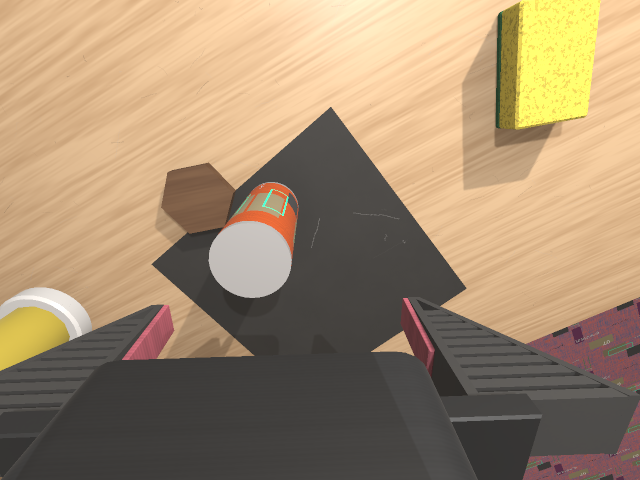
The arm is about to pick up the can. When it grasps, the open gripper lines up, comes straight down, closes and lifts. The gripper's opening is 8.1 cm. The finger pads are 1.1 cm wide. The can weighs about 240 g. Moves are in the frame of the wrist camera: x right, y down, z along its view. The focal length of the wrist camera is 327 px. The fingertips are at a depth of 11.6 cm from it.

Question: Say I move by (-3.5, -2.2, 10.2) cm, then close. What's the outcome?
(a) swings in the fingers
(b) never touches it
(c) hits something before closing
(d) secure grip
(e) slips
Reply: d

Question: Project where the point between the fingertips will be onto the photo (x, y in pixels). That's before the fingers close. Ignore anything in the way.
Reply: (249, 245)

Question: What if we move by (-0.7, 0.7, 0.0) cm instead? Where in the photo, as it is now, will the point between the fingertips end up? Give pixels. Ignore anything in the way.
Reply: (269, 333)

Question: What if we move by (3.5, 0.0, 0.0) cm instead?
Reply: (386, 314)

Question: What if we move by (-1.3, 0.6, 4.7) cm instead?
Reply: (270, 304)

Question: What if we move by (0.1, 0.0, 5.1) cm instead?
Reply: (298, 291)
